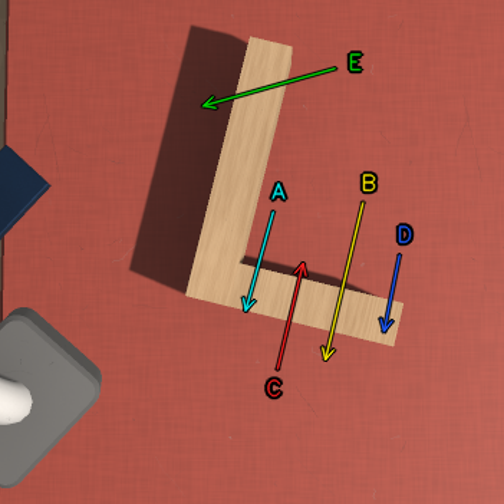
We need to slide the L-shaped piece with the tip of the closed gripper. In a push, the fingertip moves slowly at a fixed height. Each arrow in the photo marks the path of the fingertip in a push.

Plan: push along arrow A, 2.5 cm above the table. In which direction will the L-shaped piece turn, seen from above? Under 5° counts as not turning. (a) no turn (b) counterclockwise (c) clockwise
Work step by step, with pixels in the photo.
The push goes from [273, 211] to [245, 310].
In the photo, it goes mostly down.
The center of mass is at [268, 224].
The push's line passes through the center of mass.
Pushing down, through the center of mass, slides it with almost no turn.
Answer: a
